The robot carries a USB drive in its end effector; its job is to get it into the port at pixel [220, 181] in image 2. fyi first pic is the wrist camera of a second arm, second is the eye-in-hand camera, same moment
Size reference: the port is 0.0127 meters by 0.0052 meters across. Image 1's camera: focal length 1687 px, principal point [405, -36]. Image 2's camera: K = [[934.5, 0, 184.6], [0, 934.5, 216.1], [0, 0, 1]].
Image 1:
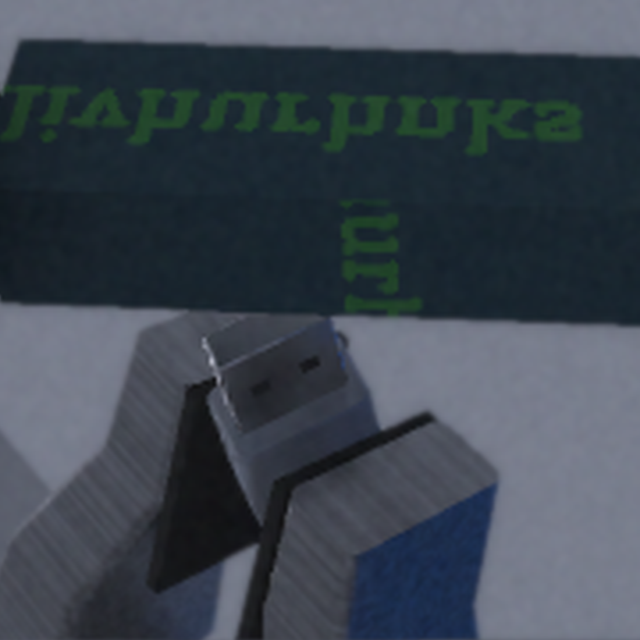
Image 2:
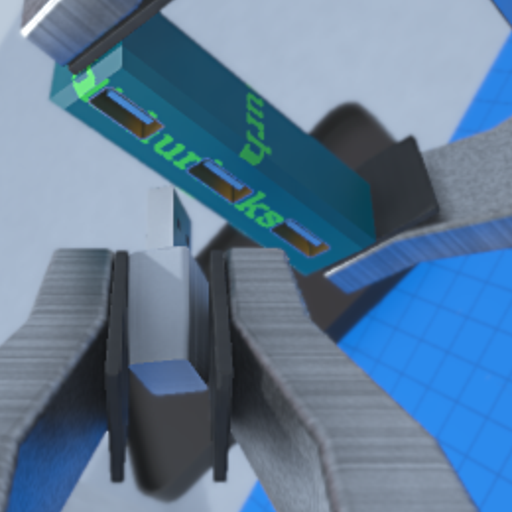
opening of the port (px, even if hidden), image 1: [386, 251]
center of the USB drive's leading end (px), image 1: [266, 326]
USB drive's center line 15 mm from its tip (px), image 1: [292, 409]
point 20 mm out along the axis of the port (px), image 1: [389, 384]
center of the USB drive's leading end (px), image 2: [169, 204]
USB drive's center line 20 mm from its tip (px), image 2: [169, 314]
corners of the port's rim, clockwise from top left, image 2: [186, 170], [207, 157], [253, 191], [232, 203]
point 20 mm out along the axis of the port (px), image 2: [219, 272]
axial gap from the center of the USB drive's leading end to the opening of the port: 12.2 mm
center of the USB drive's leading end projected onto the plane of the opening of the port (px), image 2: [172, 149]
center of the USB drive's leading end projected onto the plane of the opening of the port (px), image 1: [258, 242]
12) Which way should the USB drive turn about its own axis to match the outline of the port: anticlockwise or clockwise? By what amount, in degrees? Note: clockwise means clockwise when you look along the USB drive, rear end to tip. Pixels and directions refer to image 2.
28.6° anticlockwise
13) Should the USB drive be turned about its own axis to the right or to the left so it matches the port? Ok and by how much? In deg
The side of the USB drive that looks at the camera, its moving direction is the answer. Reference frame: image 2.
28.6° left
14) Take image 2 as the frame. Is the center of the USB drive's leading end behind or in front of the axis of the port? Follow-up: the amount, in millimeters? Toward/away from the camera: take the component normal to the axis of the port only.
8.2 mm in front
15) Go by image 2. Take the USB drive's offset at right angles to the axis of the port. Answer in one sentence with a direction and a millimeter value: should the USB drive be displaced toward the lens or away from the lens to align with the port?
It should be displaced 8.2 mm away from the lens.
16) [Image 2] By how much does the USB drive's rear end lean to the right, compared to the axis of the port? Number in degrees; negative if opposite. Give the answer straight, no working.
2.0
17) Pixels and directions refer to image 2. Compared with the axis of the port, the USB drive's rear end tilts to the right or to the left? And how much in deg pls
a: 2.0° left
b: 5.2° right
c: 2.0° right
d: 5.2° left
c
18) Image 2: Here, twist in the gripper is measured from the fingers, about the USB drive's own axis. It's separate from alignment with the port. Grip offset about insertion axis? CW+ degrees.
-16.0°
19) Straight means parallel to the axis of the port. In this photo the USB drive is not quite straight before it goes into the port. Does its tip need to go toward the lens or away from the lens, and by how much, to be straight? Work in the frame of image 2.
Away from the lens, 7.4°
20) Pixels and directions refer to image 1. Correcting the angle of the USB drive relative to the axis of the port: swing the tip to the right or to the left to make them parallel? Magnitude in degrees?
7.1° right
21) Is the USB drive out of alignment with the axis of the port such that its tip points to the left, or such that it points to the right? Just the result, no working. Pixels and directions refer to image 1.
left
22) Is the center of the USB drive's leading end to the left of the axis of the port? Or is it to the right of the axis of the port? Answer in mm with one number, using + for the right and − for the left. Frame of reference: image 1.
-11.7
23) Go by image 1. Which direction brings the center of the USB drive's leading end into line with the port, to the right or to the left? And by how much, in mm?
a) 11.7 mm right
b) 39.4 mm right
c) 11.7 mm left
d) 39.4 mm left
a
